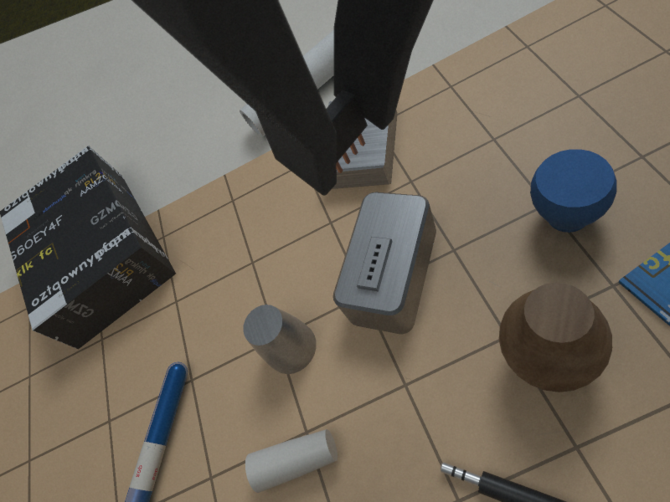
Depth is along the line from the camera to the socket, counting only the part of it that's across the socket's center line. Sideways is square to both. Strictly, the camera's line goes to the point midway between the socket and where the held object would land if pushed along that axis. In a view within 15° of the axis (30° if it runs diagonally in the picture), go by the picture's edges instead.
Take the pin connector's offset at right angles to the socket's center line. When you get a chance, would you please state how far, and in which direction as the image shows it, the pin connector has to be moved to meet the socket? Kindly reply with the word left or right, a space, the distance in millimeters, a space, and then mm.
left 7 mm

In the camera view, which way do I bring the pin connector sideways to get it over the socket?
To the left

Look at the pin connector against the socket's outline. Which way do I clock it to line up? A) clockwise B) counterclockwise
B

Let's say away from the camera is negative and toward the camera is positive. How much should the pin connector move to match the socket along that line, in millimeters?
-5 mm

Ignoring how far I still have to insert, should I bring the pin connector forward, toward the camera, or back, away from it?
I should bring it back.

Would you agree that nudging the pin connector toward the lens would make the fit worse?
Yes
